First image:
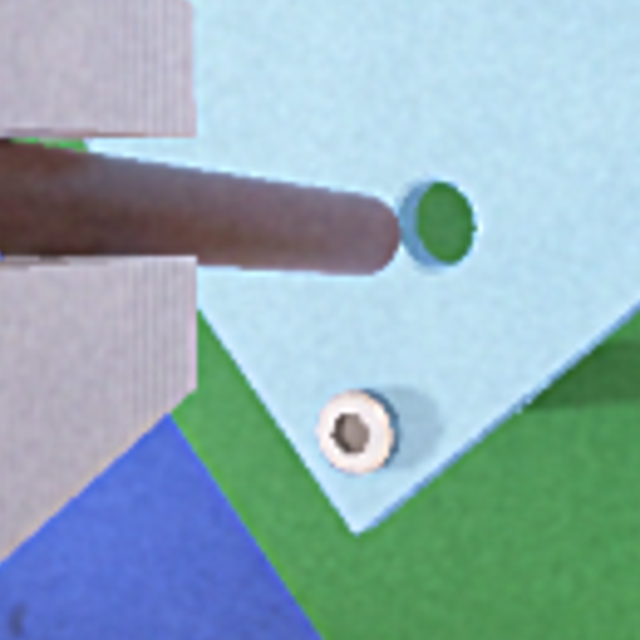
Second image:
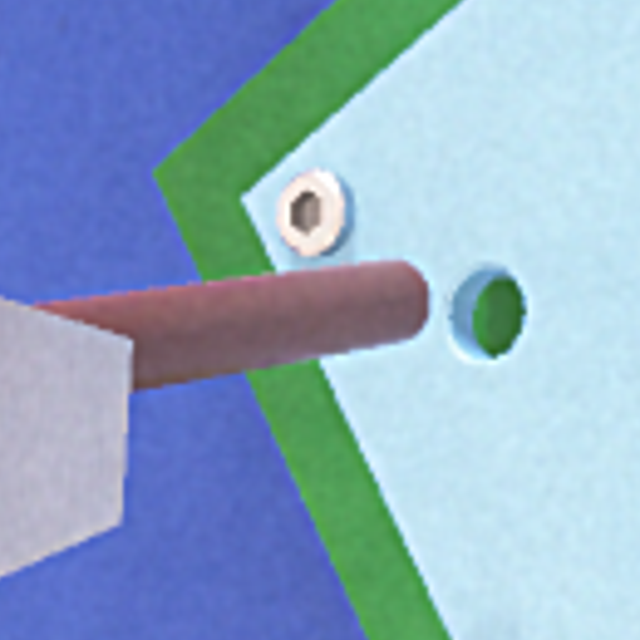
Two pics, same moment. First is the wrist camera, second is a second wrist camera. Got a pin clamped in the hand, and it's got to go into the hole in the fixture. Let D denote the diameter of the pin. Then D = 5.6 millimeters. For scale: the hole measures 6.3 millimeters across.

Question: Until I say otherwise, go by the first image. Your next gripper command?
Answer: Tilt the pin's tail end 6° toward the bottom of the picture and 10° further from the camera, pivoting on its tip. Then slide it straight in.
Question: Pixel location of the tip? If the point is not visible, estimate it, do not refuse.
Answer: (361, 235)
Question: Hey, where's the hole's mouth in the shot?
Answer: (433, 225)
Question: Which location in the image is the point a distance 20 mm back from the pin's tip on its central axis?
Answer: (244, 222)
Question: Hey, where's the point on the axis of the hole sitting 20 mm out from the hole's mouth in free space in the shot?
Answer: (289, 252)
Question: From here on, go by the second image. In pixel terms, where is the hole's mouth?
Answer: (483, 313)
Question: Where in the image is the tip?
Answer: (394, 301)
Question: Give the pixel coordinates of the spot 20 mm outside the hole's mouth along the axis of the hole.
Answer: (298, 288)
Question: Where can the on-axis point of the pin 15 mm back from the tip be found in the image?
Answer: (269, 320)
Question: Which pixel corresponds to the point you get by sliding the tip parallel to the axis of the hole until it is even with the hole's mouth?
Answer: (486, 313)
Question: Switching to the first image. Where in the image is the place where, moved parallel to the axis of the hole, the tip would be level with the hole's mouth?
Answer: (433, 221)
